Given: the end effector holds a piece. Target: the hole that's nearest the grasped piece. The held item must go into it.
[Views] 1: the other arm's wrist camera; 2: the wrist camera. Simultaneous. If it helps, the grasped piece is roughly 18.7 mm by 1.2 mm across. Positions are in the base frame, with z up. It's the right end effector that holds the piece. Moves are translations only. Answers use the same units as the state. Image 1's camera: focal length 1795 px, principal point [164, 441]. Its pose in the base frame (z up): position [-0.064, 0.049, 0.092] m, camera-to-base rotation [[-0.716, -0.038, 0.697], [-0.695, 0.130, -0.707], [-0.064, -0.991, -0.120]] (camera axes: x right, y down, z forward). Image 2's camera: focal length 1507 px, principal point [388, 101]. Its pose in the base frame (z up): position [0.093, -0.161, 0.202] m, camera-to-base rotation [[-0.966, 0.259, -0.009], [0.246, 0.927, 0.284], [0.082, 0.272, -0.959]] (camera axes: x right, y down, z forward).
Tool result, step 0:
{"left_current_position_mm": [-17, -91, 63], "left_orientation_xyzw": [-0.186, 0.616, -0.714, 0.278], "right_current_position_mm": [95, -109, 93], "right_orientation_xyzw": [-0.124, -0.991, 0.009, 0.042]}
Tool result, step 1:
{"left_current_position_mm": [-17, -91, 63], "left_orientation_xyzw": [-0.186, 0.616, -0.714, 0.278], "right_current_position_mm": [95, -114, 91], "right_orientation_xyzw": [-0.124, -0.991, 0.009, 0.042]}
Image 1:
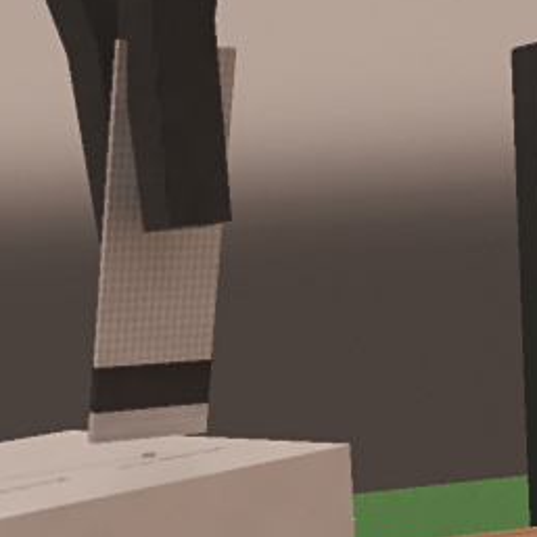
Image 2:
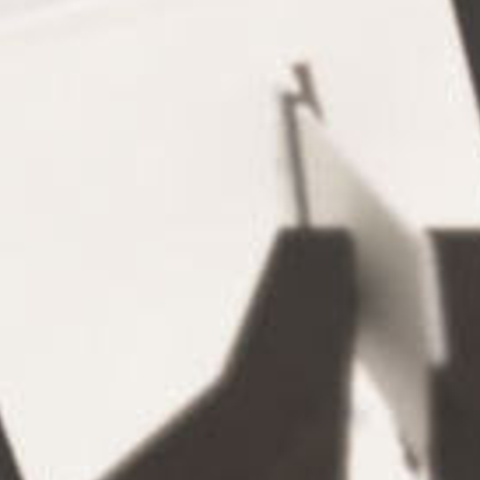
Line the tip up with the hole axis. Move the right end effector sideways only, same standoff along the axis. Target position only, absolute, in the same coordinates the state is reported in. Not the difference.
[91, -114, 91]
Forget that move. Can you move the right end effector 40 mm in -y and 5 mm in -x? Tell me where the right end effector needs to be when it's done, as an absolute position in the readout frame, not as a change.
[90, -154, 91]
